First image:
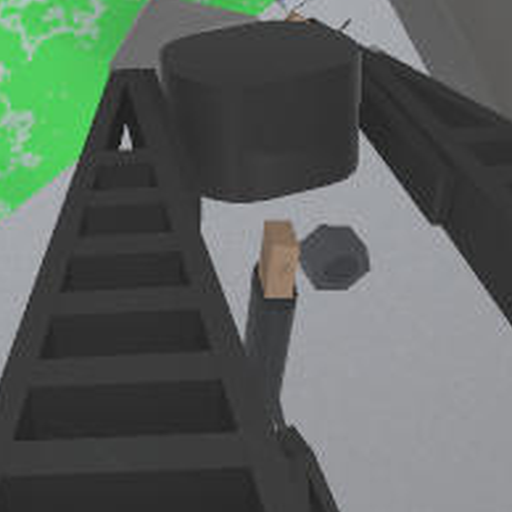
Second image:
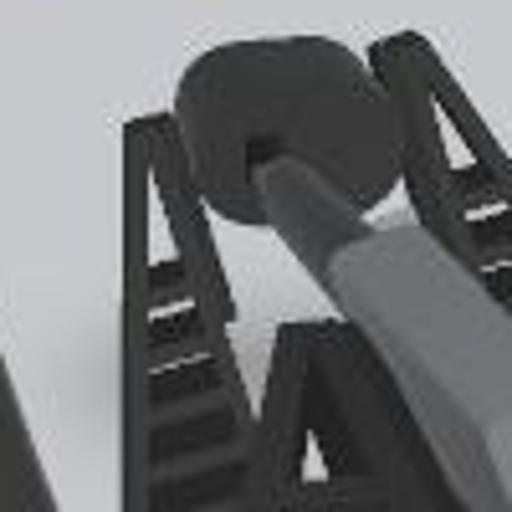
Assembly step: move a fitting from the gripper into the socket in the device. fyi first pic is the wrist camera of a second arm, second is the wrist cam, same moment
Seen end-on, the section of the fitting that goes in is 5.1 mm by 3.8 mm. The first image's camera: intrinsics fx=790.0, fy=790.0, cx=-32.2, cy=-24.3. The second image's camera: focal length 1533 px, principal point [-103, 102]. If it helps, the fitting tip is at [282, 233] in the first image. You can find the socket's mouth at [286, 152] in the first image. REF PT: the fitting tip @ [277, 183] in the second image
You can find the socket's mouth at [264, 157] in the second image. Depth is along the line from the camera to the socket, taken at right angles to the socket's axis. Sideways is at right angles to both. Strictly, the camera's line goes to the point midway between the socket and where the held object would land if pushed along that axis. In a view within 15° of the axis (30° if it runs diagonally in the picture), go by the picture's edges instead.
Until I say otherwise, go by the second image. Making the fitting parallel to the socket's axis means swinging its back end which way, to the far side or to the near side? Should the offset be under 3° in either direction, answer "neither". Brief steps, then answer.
If it were straight, the fitting would be seen about 28° from end-on
It's seen about 15° from end-on
Its back end leans 28 - 15 = 13° to the near side, so its leading end points to the far side
So: far side
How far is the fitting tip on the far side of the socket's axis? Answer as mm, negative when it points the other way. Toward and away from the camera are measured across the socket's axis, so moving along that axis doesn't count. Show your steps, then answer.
The second image: leading end at [277, 183], socket at [264, 157]
The first image: leading end at [282, 233], socket at [286, 152]
Let g be the gap along the axis, d the offset away from the second image's camera, and s the offset to the right in the second image
s ≈ 0.0 mm
In the second image it looks 3.2 mm out along the axis: 0.45 g + 0.89 d = 3.2
In the first image it looks 11.7 mm out along the axis: 0.87 g + 0.48 d + 0.08 s = 11.7
Solving: g = 15.9 mm, d = -4.4 mm
So: -4.4
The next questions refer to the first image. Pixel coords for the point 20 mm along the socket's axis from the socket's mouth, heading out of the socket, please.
[288, 276]
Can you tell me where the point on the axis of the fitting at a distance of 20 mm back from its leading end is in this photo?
[269, 321]
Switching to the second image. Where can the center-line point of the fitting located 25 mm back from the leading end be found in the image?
[327, 238]
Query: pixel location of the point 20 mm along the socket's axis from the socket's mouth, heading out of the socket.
[301, 233]
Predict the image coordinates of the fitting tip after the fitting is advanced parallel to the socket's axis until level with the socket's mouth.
[249, 126]
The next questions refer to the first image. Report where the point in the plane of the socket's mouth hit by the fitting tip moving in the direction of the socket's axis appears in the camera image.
[280, 136]
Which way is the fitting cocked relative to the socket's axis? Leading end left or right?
right
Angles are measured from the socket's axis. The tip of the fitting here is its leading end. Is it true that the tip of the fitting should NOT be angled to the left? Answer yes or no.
no
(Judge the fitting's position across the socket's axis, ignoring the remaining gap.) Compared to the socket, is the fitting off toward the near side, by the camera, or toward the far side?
Toward the far side, 4.3 mm.
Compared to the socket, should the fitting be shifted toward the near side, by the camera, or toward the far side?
Toward the near side, 4.3 mm.
